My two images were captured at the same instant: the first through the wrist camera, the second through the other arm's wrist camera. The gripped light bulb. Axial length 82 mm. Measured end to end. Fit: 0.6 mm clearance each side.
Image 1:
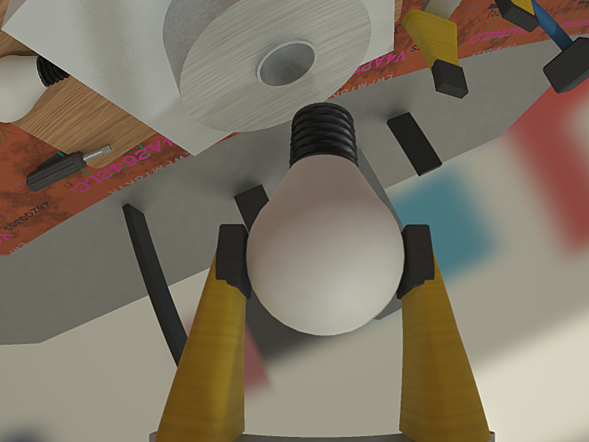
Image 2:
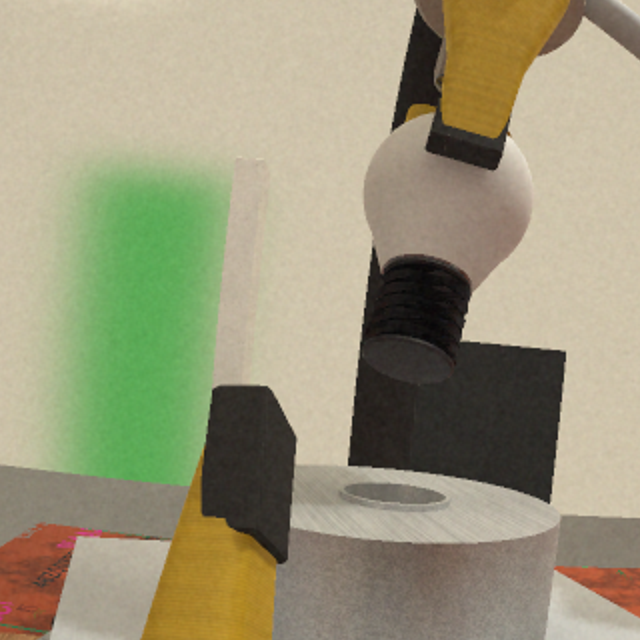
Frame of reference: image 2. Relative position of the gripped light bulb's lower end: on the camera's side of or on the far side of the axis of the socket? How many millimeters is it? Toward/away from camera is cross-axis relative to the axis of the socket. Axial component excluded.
Camera's side, 0.1 mm

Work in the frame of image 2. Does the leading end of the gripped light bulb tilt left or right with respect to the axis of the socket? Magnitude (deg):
Left, 8 degrees

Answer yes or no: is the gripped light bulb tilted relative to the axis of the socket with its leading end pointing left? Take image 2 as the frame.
Yes

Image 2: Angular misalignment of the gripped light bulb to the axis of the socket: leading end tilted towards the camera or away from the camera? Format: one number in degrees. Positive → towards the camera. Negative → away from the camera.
27

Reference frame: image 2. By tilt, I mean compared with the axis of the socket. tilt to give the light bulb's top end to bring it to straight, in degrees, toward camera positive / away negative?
+27°
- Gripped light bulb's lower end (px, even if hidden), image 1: (322, 122)
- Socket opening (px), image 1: (287, 65)
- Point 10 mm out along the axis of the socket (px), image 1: (297, 80)
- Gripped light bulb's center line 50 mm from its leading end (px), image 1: (324, 236)
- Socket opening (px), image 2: (394, 492)
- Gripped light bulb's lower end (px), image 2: (406, 363)
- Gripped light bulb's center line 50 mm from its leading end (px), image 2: (443, 213)
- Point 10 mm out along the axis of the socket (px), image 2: (398, 455)
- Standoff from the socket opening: 34.7 mm
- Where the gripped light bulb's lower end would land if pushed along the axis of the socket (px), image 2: (394, 492)
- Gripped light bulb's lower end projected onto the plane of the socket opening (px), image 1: (288, 65)
